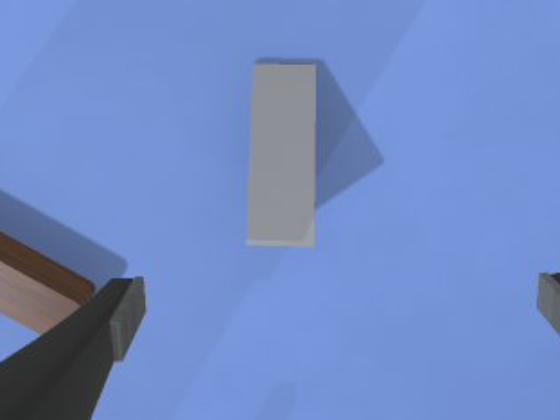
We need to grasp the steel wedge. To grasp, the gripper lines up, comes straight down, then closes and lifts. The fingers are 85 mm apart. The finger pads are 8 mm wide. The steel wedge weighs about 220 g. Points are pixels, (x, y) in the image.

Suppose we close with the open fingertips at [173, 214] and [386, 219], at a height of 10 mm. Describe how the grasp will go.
It's held firmly, and lifts cleanly.
